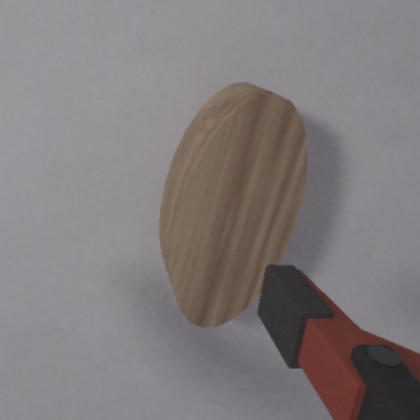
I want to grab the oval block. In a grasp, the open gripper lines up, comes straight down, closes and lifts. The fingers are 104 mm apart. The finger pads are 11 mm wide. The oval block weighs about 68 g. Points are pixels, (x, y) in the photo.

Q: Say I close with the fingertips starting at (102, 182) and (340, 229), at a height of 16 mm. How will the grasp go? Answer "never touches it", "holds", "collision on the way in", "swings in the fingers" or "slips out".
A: holds
